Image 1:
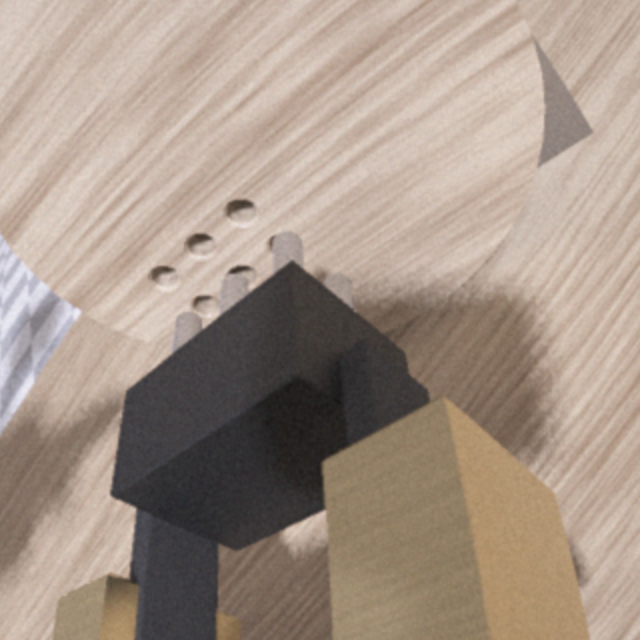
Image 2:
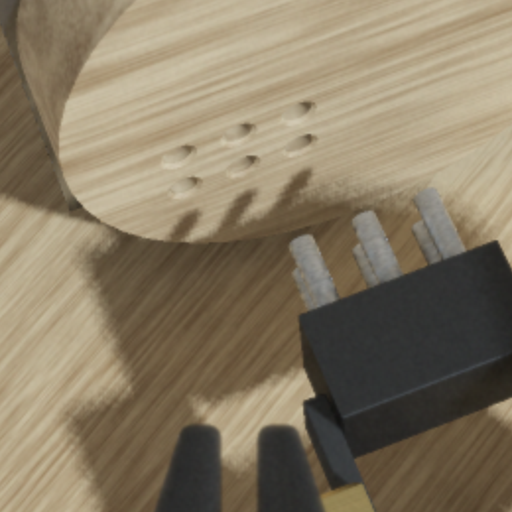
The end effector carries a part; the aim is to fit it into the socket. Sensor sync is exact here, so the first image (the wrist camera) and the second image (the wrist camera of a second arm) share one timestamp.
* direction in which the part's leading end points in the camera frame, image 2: [-0.35, -0.86, 0.36]
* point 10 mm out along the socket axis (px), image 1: [220, 293]
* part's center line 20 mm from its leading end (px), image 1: [261, 392]
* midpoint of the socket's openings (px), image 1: [222, 262]
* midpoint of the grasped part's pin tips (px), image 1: [261, 302]

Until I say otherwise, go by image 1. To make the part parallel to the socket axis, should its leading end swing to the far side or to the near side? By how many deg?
0 deg
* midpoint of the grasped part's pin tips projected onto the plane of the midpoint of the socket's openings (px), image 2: [310, 118]
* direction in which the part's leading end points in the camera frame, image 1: [-0.01, -0.79, 0.61]
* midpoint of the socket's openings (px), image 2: [240, 151]
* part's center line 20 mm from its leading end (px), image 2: [405, 326]
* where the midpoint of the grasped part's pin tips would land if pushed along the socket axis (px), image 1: [260, 216]
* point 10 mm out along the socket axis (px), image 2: [259, 194]

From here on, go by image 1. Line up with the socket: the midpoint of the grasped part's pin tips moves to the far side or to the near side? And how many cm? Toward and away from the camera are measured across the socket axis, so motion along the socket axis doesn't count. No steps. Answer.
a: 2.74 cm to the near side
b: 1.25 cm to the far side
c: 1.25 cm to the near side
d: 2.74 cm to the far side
b

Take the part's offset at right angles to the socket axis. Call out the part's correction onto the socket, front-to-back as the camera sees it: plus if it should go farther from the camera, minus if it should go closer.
+12.5 mm

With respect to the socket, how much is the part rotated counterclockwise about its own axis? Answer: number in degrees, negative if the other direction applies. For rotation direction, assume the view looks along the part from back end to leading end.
1
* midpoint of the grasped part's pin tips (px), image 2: [363, 233]
